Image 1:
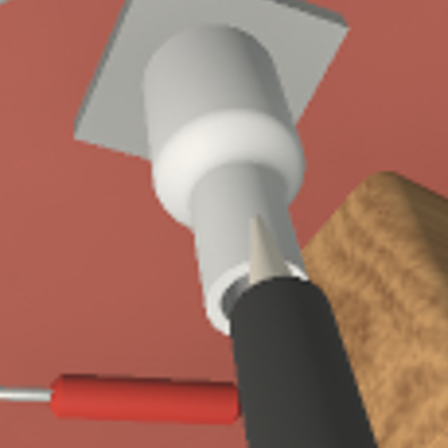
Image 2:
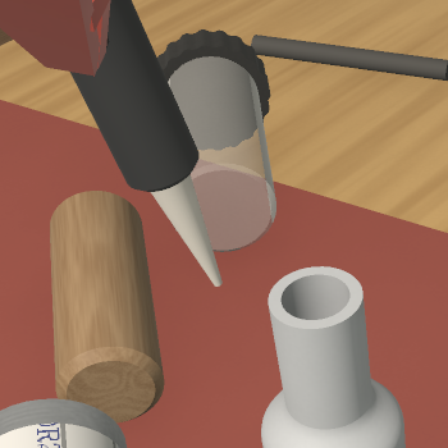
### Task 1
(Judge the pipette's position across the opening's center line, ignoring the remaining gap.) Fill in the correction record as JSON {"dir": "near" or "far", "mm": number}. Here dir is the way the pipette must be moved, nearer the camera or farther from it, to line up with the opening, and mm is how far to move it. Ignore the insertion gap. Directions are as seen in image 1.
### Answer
{"dir": "far", "mm": 14.6}
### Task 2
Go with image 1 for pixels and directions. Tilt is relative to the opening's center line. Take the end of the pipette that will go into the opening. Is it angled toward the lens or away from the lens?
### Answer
Away from the lens
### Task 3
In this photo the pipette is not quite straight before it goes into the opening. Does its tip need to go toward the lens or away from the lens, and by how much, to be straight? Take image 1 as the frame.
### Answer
Toward the lens, 11°
